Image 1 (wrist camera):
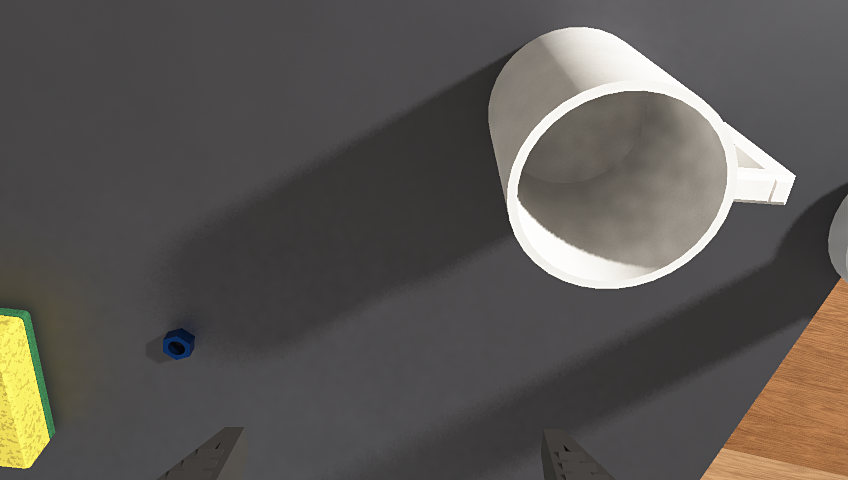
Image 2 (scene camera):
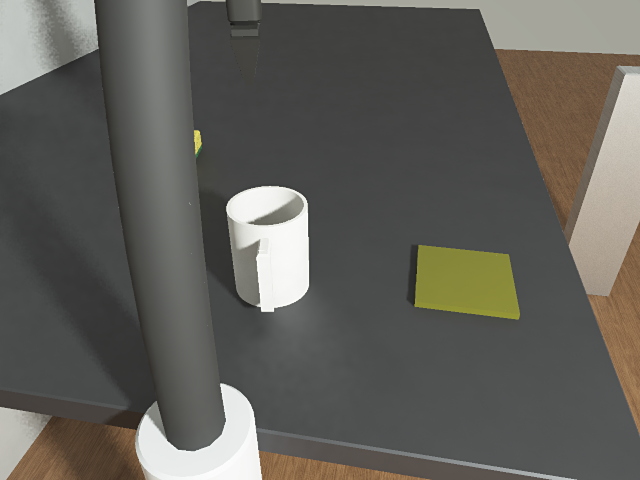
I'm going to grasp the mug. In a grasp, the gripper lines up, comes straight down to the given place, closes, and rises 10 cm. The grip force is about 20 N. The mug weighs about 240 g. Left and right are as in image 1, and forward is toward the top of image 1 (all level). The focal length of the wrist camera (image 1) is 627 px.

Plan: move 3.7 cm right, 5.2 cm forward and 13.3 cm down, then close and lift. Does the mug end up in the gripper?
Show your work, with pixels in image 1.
Open fingertips: (428, 57) and (604, 55)
Their height above the table: 7.5 cm
Way in: a finger hits the mug at (625, 82).
Answer: No
